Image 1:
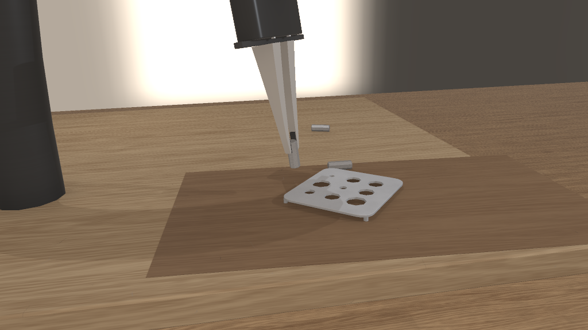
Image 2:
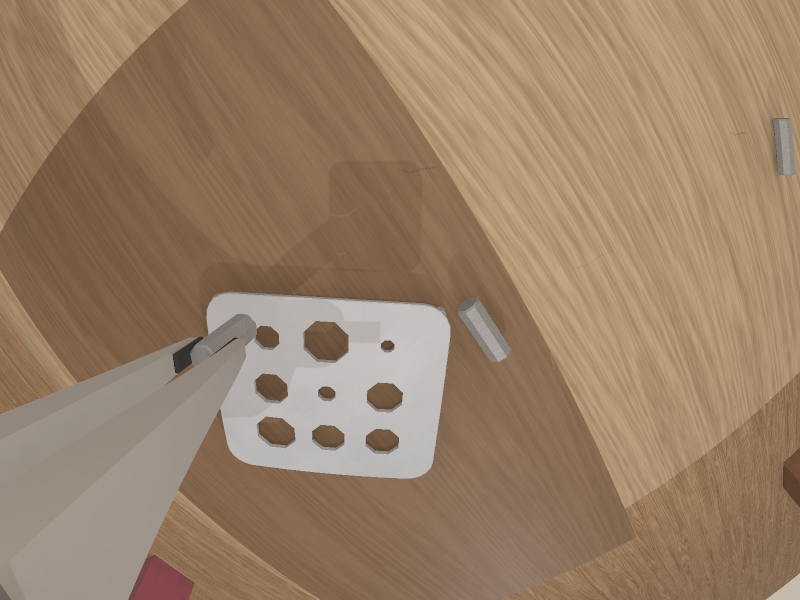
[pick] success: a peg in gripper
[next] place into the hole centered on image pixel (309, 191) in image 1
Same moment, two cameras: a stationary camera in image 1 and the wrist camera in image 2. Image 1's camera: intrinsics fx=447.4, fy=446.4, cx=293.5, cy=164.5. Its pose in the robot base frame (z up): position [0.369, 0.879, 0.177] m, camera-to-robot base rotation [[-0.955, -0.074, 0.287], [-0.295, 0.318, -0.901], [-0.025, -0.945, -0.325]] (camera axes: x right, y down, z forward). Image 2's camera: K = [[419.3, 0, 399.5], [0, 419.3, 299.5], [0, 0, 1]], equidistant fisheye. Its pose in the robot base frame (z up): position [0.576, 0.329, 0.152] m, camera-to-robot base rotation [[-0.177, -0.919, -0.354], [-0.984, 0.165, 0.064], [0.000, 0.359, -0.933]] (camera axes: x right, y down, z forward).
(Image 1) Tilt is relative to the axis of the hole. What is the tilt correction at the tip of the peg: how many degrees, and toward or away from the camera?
5.6° toward the camera

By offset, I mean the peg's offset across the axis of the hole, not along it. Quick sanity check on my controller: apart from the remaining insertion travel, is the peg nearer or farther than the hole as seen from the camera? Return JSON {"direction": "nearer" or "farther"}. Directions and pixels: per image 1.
{"direction": "farther"}

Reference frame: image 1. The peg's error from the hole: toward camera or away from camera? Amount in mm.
Away from camera, 9.9 mm.
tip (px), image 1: (295, 166)
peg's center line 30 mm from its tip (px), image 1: (291, 143)
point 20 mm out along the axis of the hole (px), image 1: (309, 175)
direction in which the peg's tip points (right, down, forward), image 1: [0.13, 0.90, 0.41]
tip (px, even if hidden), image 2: (244, 326)
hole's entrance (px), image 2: (266, 338)
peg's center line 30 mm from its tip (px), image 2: (207, 357)
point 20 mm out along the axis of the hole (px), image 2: (254, 357)
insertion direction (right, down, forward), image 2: [0.00, -0.36, 0.93]
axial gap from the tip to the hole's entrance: 28.3 mm
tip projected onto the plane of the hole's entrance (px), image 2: (264, 301)
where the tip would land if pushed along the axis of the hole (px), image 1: (295, 188)

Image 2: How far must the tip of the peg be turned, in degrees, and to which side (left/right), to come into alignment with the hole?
7.7 degrees, left

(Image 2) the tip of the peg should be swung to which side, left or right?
left
